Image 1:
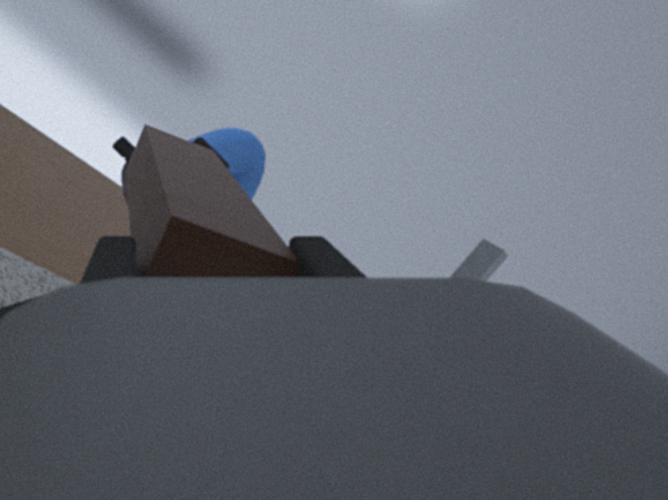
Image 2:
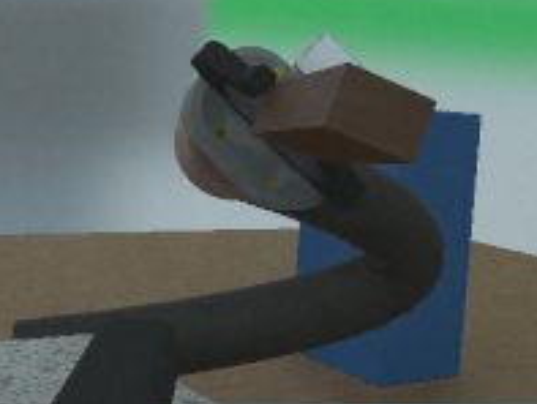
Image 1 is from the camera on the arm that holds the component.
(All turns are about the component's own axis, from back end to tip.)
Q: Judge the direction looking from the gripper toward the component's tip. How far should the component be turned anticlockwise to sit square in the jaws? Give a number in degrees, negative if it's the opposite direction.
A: 22.3
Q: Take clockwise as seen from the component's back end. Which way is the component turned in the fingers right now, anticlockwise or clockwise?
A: clockwise
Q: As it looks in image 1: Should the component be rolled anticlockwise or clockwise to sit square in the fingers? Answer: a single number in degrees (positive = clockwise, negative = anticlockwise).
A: -22.3
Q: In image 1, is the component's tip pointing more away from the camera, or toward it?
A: away
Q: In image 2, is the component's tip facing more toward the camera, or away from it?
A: toward
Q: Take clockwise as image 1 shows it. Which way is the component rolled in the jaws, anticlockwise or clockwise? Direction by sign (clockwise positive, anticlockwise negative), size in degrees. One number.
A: 22.3
